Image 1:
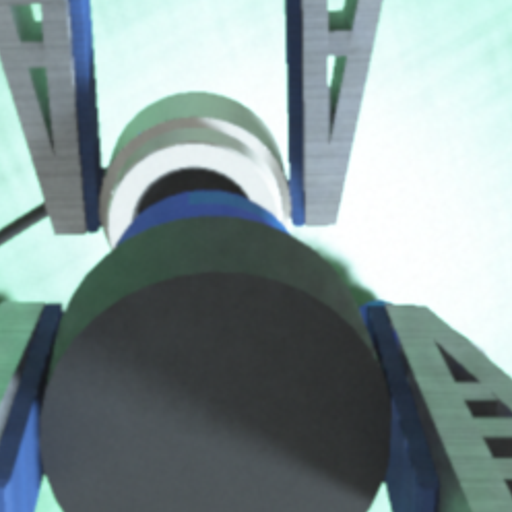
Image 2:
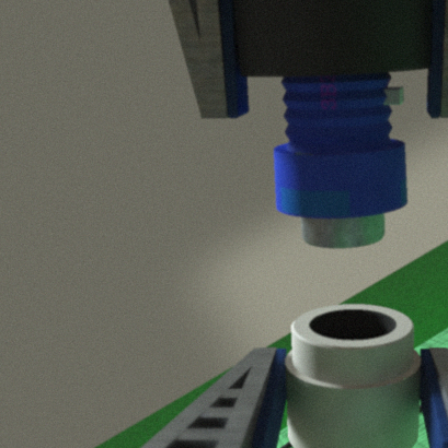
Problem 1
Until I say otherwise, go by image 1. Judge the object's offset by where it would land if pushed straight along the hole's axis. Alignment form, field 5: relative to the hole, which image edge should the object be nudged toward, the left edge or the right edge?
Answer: Left edge
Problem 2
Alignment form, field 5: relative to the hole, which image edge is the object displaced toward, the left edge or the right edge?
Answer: Right edge
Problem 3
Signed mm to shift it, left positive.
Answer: 1.6 mm
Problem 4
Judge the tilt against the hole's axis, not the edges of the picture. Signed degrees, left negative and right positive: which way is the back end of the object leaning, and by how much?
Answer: +2°
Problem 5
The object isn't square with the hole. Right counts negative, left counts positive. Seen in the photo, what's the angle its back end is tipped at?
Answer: -2°
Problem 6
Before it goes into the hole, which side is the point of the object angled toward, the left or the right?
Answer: It's angled toward the left.
